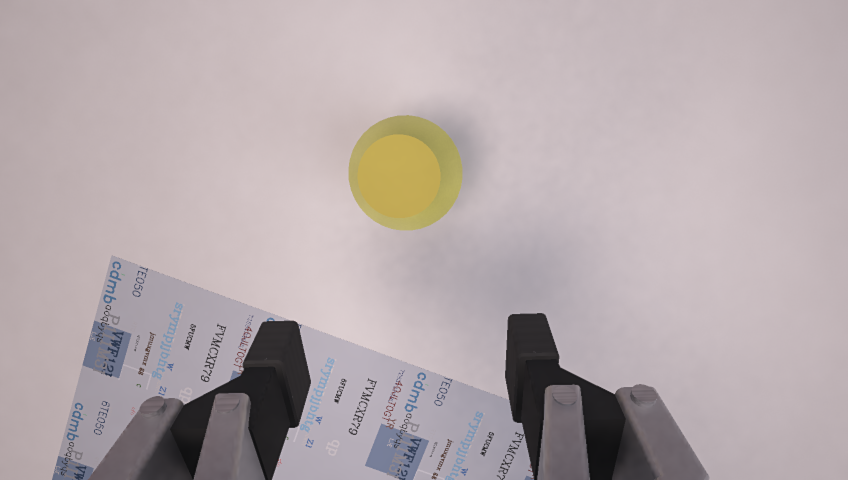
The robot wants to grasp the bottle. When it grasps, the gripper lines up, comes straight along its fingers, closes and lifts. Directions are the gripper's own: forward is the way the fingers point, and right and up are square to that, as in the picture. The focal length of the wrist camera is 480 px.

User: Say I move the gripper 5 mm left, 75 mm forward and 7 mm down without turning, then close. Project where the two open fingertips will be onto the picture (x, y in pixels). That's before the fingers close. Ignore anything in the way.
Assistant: (336, 236) and (466, 232)

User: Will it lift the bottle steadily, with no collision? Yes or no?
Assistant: No

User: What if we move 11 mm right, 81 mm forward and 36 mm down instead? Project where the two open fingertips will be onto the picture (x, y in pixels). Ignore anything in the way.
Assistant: (385, 285) and (503, 282)

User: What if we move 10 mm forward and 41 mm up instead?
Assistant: (286, 193) and (506, 185)

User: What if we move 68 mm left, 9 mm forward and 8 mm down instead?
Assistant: (84, 360) and (262, 355)

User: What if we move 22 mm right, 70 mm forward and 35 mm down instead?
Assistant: (408, 298) and (532, 294)

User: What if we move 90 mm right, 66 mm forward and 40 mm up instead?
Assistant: (599, 116) and (758, 110)

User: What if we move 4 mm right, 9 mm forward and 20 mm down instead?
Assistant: (335, 384) and (512, 379)

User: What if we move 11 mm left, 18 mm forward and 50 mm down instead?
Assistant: (308, 427) and (459, 424)
